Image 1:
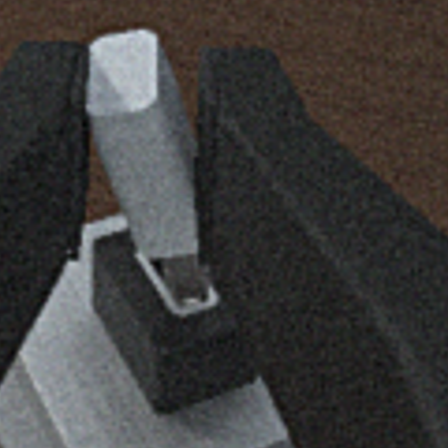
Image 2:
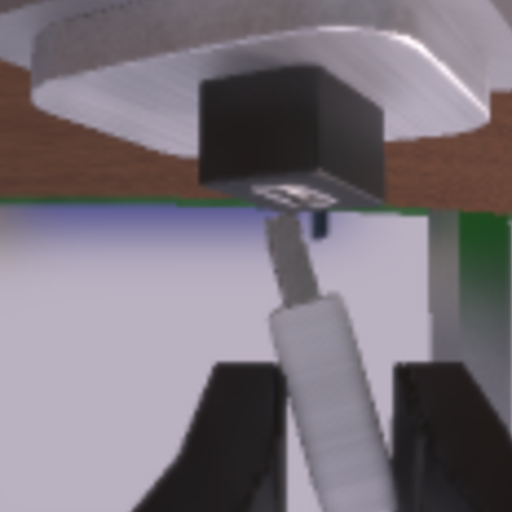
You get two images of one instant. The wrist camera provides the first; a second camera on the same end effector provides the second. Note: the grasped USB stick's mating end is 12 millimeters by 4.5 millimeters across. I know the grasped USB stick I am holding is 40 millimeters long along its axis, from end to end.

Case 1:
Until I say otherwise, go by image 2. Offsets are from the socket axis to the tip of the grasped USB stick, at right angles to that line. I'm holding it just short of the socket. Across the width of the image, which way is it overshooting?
To the left.

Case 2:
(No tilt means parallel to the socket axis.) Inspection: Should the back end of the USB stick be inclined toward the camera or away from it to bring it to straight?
The back end should be inclined 7° away from the camera.

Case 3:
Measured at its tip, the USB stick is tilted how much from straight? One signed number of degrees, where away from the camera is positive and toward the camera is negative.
+7°

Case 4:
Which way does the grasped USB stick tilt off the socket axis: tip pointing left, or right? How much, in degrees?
left, 15 degrees

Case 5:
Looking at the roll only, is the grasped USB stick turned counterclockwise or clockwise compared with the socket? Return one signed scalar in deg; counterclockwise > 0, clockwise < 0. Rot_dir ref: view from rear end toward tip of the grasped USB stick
-27
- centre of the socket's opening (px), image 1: (176, 275)
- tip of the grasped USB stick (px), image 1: (192, 265)
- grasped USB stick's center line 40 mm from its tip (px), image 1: (122, 74)
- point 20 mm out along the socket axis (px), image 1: (182, 176)
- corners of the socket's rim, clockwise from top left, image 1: (142, 252), (173, 243), (211, 299), (179, 310)
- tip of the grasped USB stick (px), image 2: (280, 227)
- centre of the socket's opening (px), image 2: (296, 195)
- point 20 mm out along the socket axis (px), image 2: (296, 339)
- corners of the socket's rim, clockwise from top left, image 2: (258, 189), (292, 185), (332, 201), (299, 204)
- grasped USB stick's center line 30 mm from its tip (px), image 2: (341, 442)
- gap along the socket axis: 5.0 mm
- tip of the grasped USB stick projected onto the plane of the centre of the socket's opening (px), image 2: (280, 191)
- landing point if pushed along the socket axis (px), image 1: (191, 288)
